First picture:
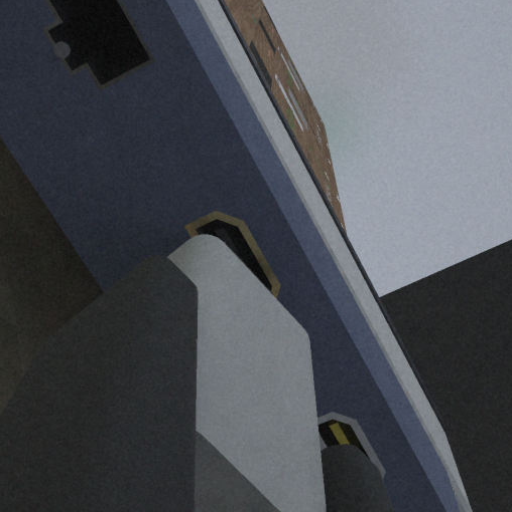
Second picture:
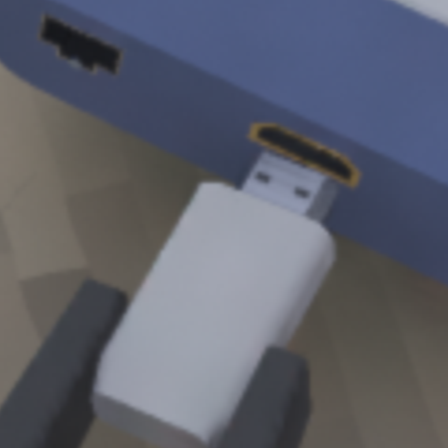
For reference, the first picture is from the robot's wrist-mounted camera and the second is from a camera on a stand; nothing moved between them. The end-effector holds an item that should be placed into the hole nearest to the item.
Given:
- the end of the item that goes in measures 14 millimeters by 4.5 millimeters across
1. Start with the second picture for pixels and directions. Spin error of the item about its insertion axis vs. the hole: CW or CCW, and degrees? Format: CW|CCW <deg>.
CCW 13

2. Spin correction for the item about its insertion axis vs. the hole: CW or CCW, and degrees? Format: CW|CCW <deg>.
CW 13

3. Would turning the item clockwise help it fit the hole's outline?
Yes.

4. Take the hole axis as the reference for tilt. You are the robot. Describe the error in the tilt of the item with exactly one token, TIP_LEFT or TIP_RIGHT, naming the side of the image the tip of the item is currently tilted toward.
TIP_RIGHT
